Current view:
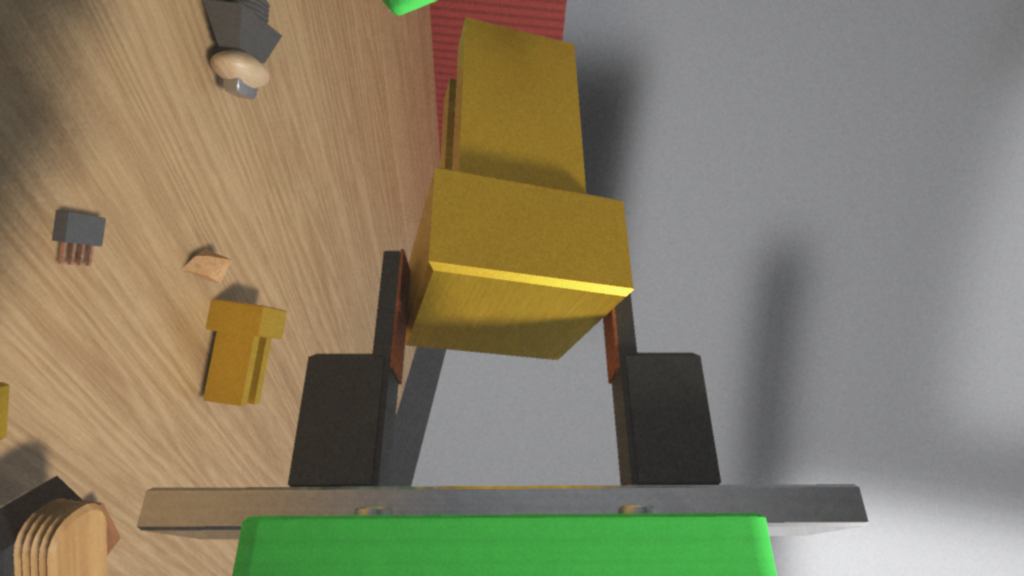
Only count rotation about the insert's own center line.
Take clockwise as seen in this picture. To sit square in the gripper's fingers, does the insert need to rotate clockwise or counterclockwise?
counterclockwise
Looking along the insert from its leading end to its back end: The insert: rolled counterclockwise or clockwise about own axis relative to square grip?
counterclockwise
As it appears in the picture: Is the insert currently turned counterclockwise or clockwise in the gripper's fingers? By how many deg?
16 degrees clockwise
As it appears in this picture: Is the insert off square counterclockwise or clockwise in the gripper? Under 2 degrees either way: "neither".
clockwise
